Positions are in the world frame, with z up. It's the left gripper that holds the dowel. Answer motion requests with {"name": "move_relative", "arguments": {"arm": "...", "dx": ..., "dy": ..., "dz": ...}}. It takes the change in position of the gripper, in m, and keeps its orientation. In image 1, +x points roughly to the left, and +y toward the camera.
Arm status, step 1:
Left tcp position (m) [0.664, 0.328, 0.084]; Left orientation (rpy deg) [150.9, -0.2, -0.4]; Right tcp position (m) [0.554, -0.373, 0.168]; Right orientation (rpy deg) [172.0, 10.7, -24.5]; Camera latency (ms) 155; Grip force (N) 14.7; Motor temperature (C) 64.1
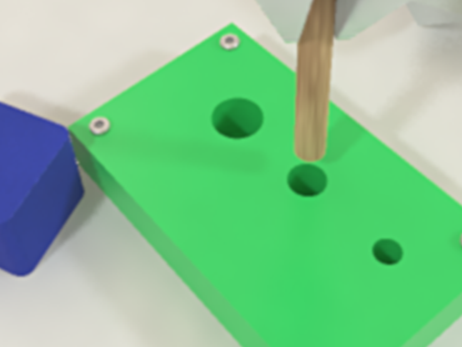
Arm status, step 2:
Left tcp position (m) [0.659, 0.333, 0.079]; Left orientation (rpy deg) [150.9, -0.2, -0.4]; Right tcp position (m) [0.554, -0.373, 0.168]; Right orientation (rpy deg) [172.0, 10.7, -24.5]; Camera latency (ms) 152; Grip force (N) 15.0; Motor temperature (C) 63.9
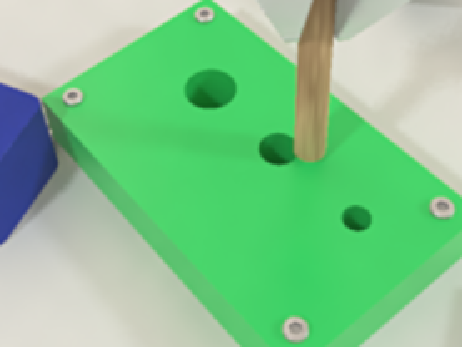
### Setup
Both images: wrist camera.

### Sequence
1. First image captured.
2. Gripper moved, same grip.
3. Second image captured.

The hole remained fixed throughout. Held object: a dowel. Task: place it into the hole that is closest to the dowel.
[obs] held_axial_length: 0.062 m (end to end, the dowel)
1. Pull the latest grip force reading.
15.0 N
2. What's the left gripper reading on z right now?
0.079 m
